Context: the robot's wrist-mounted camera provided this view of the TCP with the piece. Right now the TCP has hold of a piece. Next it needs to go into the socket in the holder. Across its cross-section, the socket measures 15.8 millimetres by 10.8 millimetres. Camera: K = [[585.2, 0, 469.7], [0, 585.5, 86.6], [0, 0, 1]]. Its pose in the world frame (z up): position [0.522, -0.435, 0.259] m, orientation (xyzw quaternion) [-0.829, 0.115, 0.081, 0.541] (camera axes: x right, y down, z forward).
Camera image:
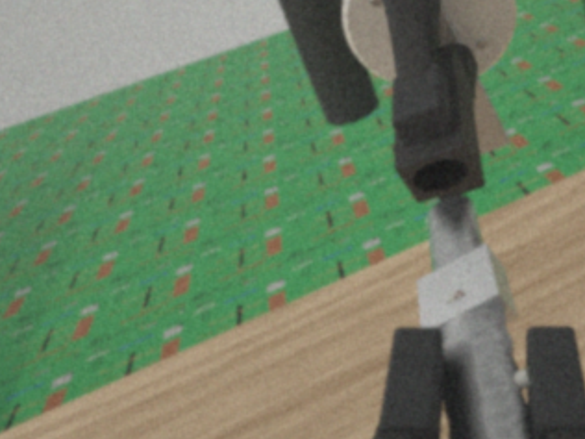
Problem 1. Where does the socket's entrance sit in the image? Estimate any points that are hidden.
(440, 175)
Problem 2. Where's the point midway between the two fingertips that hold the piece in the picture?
(484, 353)
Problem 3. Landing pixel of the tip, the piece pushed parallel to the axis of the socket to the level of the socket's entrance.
(448, 189)
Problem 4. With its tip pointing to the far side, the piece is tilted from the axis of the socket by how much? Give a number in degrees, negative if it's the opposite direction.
7
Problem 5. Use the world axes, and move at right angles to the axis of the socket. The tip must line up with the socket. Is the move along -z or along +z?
+z
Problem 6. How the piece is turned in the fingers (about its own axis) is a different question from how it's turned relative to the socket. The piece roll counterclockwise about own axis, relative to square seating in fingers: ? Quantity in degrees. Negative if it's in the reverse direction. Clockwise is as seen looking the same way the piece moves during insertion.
29
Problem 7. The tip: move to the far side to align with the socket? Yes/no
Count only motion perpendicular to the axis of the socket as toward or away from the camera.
no
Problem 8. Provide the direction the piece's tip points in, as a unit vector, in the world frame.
[-0.02, 0.99, 0.10]
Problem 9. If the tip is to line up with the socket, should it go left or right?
left
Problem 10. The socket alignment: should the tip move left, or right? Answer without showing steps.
left
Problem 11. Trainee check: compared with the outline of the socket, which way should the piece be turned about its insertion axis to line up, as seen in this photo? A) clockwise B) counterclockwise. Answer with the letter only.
A
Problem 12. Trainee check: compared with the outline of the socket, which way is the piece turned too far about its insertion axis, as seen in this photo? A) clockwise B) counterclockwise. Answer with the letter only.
B
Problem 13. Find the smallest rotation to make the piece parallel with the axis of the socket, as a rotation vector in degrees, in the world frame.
[6, 1, -5]
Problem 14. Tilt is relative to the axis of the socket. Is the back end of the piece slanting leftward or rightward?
It slants rightward.
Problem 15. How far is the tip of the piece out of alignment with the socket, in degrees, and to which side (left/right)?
4 degrees, left
